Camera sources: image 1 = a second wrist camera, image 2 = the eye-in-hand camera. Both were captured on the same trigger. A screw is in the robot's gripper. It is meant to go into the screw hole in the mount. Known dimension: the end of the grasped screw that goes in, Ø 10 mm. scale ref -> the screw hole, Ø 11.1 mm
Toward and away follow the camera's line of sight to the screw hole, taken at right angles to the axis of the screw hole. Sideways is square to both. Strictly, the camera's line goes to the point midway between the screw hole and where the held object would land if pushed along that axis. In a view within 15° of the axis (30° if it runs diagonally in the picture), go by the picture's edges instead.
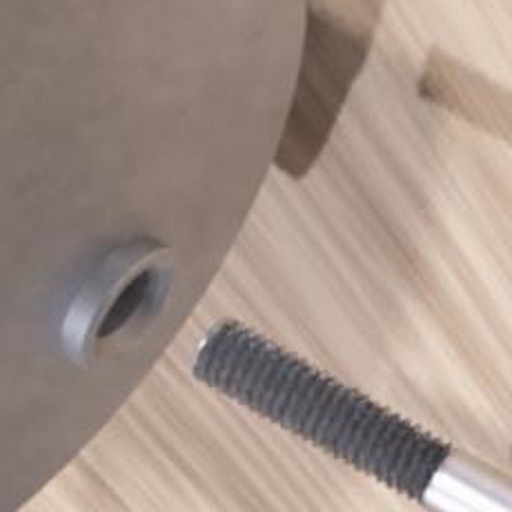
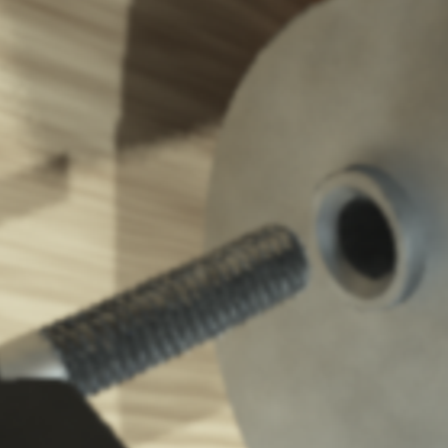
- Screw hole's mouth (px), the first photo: (135, 310)
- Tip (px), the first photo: (212, 346)
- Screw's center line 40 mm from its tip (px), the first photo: (472, 495)
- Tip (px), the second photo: (286, 258)
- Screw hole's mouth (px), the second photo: (355, 243)
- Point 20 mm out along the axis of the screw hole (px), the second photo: (236, 291)
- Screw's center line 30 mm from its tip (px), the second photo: (84, 354)
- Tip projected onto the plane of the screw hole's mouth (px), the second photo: (344, 234)
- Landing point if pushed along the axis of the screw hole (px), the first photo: (145, 304)
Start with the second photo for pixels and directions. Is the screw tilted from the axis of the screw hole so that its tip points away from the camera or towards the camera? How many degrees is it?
Towards, 2°
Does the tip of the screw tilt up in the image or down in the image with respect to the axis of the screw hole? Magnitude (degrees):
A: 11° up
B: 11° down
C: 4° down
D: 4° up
D
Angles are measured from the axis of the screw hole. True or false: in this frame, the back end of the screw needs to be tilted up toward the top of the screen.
True
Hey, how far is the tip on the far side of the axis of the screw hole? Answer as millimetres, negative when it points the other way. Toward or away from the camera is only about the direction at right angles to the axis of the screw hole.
1.5
